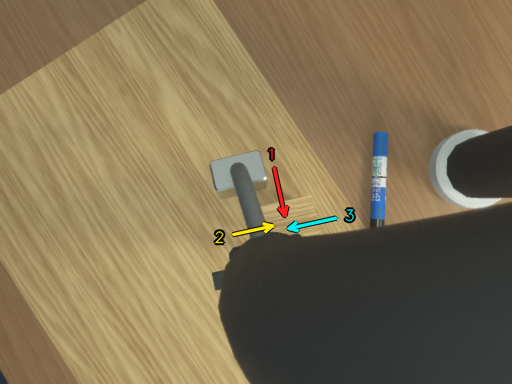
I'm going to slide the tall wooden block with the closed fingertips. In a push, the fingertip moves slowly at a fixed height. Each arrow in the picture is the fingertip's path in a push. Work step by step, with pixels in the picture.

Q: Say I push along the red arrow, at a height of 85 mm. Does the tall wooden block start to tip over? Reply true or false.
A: Center of mass: (283, 217)
Path: (274, 168) to (284, 215)
The push is 85 mm up, and the edge of the base is 17 mm past the center of mass.
Tipping takes table friction over about 0.2, and most tables have more.
Answer: true
